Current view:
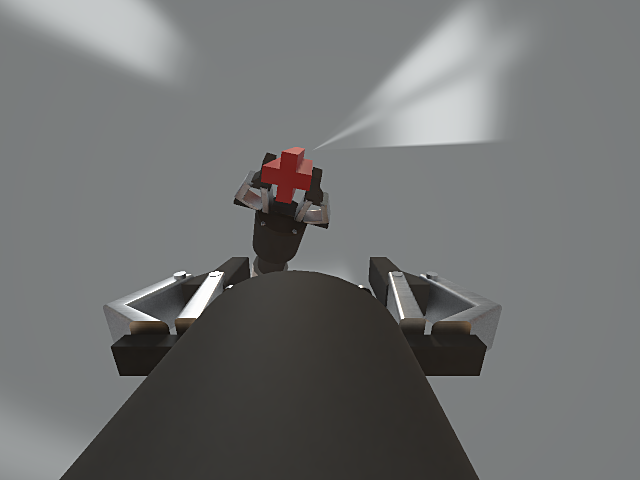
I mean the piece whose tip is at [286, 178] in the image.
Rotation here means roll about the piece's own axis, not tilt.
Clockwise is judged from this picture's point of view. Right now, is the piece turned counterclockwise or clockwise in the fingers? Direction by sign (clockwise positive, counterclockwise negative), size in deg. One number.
-6

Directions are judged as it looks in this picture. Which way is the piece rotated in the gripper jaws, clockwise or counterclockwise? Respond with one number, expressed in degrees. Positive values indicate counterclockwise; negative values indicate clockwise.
6

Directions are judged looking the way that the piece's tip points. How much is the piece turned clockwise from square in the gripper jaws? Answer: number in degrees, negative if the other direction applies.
6

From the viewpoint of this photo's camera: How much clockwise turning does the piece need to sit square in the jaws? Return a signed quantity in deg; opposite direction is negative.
6
